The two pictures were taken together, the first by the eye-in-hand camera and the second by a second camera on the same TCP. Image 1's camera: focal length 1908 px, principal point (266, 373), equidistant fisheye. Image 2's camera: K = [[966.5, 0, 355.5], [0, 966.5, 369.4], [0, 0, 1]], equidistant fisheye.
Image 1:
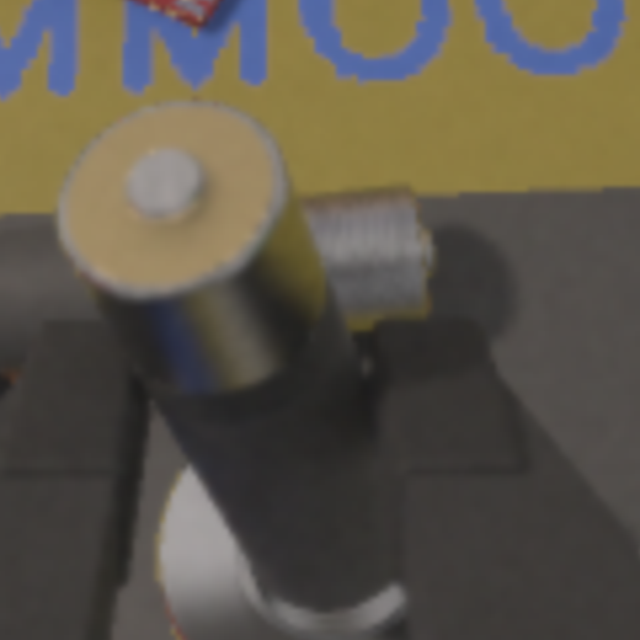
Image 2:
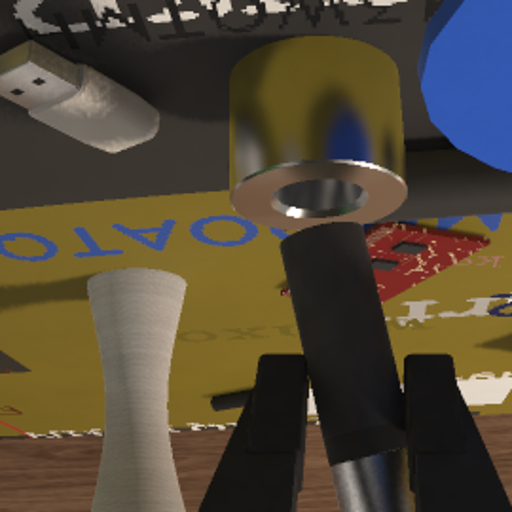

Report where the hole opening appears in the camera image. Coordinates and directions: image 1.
(333, 548)
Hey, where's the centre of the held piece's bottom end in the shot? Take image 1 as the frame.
(332, 533)
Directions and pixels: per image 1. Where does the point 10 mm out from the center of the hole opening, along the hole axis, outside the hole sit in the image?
(331, 510)
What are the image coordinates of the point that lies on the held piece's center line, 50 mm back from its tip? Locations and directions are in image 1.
(168, 192)
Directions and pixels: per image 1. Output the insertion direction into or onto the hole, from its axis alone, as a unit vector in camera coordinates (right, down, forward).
[0.05, 0.39, 0.92]
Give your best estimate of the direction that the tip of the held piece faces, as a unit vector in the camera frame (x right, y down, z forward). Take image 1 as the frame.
[0.22, 0.48, 0.85]
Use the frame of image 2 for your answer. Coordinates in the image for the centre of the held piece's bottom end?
(320, 234)
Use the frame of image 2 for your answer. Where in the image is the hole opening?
(319, 199)
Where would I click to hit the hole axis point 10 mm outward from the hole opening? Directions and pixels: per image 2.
(321, 254)
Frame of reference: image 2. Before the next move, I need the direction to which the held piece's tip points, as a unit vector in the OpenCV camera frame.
[-0.23, -0.97, 0.11]
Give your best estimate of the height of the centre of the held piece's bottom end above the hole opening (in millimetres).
6.8 mm
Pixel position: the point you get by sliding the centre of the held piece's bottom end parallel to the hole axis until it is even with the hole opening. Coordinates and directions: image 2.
(318, 197)
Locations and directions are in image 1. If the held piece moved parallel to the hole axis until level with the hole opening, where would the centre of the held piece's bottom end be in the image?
(333, 558)
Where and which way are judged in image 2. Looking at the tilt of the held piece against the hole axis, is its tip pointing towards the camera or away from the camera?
towards
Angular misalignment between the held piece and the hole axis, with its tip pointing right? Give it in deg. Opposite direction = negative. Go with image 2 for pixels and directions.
-10.2
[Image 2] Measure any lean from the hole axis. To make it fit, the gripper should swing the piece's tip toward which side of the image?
Right
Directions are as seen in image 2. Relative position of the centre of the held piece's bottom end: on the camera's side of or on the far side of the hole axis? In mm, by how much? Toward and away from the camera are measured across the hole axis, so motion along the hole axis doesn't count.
camera's side, 0.9 mm
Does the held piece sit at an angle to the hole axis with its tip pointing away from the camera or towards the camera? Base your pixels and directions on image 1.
towards
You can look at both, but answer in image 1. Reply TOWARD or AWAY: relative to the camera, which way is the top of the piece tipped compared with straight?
AWAY
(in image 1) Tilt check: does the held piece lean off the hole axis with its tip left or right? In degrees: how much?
right, 9.8°
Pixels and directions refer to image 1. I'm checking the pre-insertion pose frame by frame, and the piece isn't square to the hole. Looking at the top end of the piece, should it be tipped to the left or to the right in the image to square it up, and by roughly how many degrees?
To the right, about 9.8°
